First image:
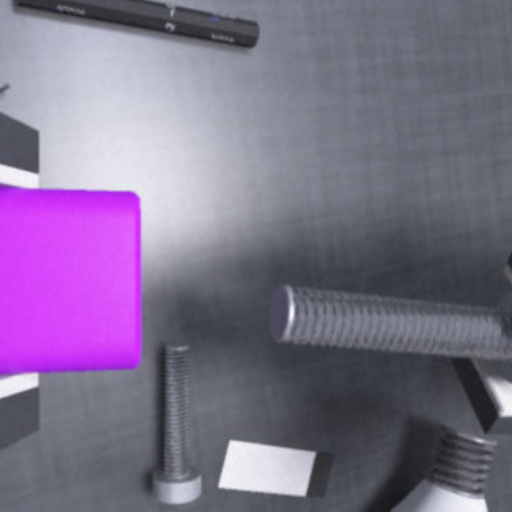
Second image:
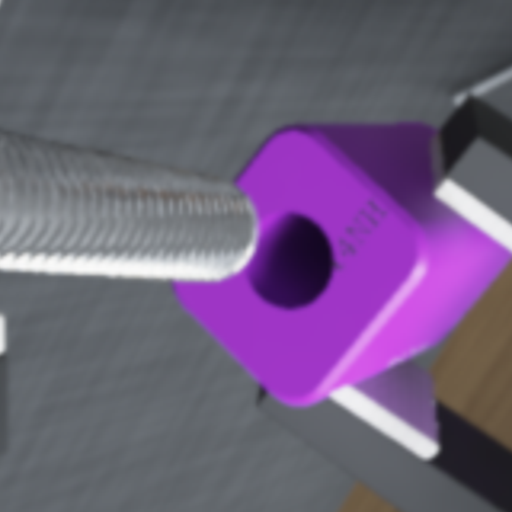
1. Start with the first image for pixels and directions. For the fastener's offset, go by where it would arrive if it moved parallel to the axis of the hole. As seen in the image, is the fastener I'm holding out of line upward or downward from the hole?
downward

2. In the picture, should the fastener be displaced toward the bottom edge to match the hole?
No

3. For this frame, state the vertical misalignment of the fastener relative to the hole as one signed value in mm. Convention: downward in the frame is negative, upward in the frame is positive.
-5.7 mm

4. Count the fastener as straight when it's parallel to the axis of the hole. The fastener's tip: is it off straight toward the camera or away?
Toward, by 5°.

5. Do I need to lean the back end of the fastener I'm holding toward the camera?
Yes.

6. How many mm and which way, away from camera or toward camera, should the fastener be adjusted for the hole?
1.5 mm toward the camera.

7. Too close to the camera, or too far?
Too far.

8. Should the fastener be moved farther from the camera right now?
No

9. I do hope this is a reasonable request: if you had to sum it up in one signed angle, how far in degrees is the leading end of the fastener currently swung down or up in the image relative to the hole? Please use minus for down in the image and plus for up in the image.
+6°

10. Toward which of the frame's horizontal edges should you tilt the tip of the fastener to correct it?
Toward the bottom edge
